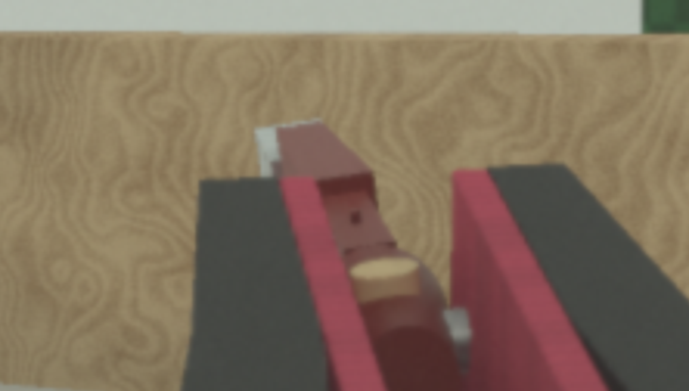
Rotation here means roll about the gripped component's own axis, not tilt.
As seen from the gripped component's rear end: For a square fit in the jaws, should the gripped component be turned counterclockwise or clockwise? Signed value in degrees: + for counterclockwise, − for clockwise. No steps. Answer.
-6
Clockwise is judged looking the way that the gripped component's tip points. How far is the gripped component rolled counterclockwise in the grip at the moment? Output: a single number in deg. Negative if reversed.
6
